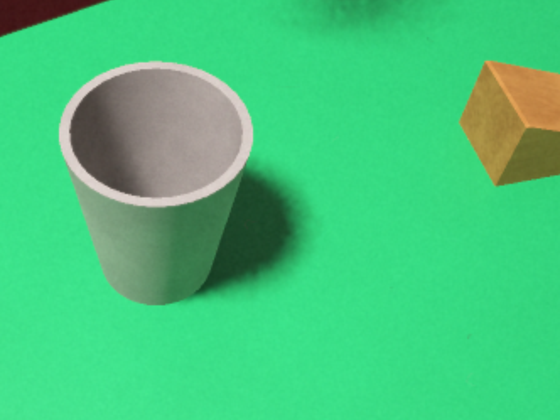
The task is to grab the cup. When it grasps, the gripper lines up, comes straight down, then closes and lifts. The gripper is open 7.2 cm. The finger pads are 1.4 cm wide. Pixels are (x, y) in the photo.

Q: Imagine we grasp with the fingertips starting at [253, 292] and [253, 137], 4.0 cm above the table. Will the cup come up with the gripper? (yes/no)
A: no
